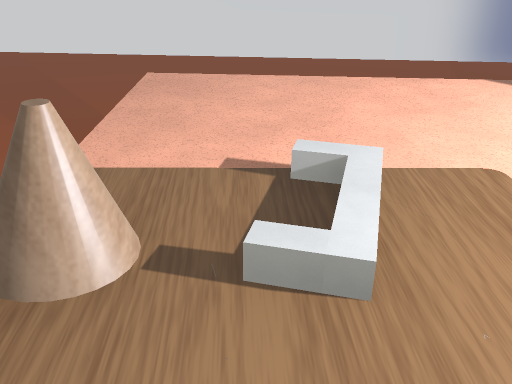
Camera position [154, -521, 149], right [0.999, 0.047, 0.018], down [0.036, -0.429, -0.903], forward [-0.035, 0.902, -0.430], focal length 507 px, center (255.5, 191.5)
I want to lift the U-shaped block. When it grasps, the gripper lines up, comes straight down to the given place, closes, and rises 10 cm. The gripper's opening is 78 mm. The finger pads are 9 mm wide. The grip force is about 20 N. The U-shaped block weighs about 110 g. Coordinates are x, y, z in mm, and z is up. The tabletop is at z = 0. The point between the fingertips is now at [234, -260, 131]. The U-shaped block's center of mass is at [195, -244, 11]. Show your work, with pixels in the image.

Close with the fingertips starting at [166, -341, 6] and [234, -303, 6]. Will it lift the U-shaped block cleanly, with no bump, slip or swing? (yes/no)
Open fingertips: [295, 311] and [428, 268]
Their height above the table: 6 mm
Way in: clear.
The fingers overlap it by 16 mm from their tips.
They meet a corner or a slope.
That's too steep for friction to hold.
Answer: no
